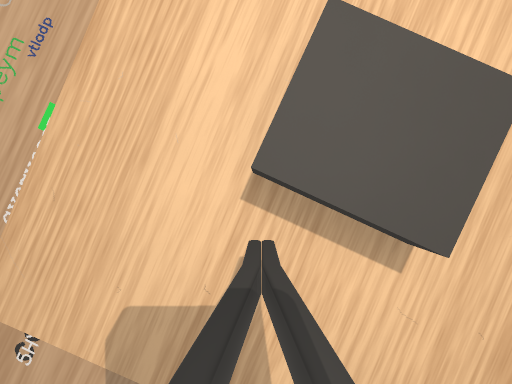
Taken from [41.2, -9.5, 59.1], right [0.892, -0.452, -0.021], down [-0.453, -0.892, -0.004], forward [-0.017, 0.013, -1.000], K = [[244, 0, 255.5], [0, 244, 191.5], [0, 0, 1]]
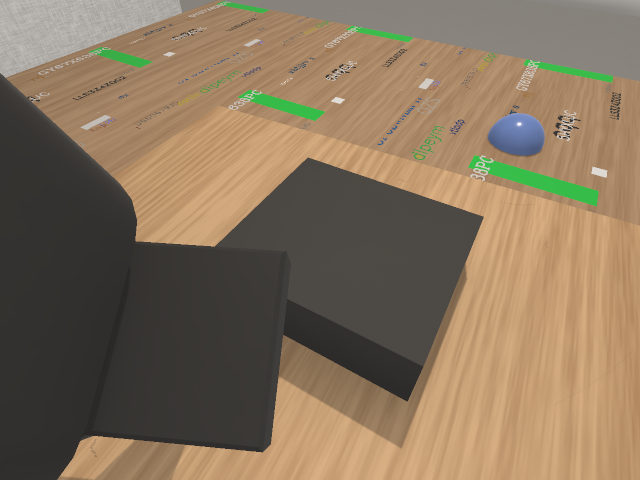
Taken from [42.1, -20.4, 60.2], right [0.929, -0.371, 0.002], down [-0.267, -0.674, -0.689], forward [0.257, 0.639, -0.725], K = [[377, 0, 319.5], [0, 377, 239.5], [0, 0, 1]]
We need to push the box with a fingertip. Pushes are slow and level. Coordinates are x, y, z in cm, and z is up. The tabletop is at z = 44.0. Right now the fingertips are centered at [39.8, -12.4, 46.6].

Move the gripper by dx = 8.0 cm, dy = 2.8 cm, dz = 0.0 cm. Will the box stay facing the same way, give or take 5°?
Yes
